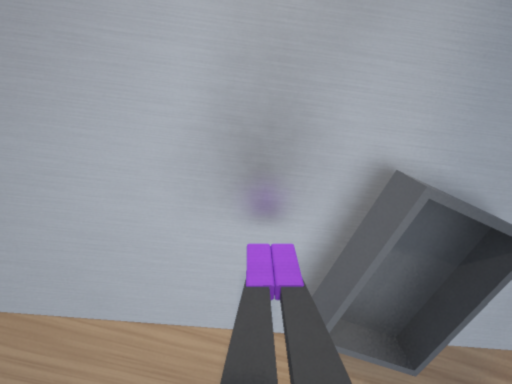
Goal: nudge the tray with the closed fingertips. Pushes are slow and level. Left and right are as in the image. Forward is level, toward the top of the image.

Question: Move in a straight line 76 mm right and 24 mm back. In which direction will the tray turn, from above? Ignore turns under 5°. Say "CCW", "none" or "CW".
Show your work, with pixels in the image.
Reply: The push goes from [270, 250] to [417, 289].
In the image, it goes mostly right.
The center of mass is at [403, 276]. Projected to the push's height, it's at [413, 289].
The push's line passes through the center of mass.
Pushing right, through the center of mass, slides it with almost no turn.
Answer: none

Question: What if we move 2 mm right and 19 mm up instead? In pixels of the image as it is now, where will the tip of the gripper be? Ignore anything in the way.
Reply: [278, 277]
